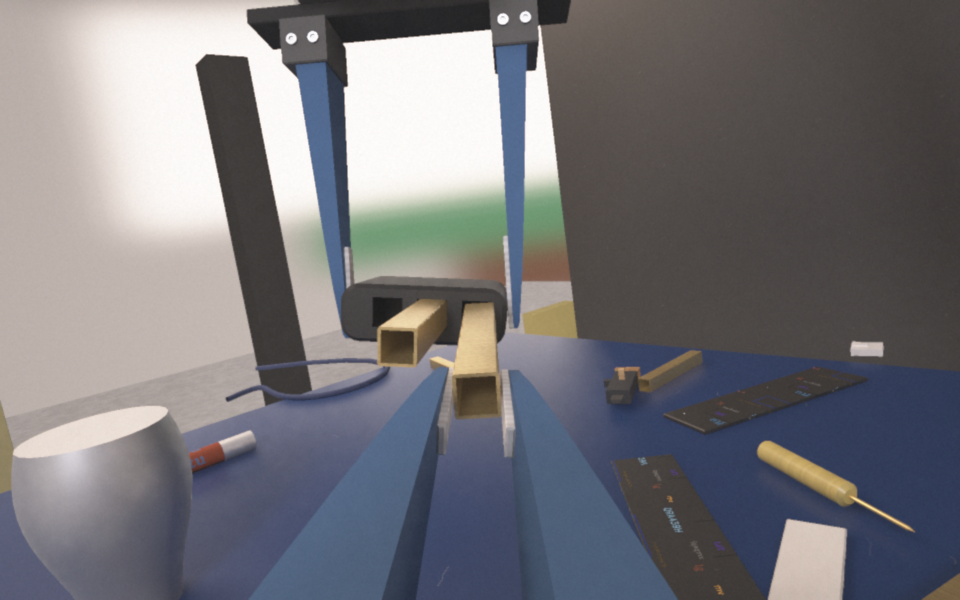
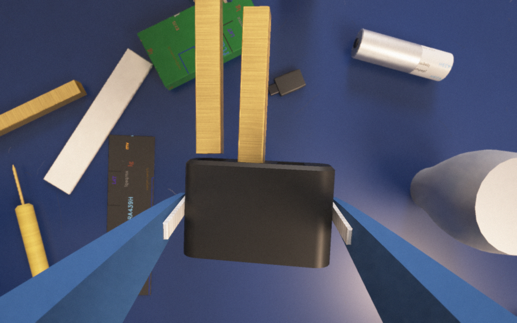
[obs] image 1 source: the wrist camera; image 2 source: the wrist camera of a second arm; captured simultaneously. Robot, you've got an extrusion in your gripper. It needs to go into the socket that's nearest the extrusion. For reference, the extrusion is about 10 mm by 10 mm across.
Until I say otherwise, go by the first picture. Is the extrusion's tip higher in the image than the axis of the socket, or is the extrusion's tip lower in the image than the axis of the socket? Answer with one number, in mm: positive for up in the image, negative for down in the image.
0
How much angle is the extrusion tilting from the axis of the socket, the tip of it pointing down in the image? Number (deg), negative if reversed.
-4
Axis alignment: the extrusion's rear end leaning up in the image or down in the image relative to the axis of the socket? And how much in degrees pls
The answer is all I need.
4° down
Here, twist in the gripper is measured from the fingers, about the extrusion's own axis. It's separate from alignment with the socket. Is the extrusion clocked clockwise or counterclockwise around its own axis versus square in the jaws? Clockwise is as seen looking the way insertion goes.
counterclockwise
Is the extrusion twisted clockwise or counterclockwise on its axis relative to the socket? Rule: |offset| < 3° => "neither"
counterclockwise
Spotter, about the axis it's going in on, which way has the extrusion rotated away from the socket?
Counterclockwise
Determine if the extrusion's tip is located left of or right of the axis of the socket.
right
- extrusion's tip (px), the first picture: [480, 317]
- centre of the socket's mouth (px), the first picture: [476, 316]
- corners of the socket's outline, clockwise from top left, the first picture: [461, 300], [492, 301], [491, 332], [461, 330]
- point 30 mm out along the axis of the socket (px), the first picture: [469, 330]
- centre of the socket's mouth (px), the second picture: [213, 159]
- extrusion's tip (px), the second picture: [210, 153]
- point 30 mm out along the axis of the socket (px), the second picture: [215, 85]
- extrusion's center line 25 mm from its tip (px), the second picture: [209, 92]
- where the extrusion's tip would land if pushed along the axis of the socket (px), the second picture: [210, 159]
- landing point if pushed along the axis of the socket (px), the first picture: [480, 316]
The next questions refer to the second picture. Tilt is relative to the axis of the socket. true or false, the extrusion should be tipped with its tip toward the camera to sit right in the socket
false
